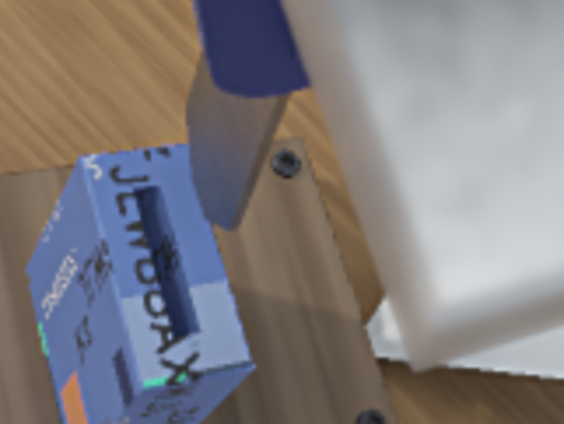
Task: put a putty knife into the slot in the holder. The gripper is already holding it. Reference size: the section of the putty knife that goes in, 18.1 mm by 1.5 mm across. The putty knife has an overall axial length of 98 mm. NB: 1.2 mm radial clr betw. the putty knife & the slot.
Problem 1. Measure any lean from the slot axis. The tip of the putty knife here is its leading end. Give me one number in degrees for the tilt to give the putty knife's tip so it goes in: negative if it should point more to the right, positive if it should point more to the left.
+8°
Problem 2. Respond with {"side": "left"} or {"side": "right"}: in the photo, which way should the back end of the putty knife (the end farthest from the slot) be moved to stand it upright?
{"side": "right"}
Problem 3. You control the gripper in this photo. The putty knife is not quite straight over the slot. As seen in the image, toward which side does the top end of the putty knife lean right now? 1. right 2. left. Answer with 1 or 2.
2
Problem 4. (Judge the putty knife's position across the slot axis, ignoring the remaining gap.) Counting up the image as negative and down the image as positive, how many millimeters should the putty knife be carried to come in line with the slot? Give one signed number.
+9 mm
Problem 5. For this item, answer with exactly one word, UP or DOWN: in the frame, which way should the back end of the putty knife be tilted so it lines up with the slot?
DOWN
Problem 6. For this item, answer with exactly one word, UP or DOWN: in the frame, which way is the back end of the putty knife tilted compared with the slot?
UP
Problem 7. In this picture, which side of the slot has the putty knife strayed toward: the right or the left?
It has strayed toward the right.
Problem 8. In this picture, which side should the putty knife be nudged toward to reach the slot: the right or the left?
It should be nudged toward the left.
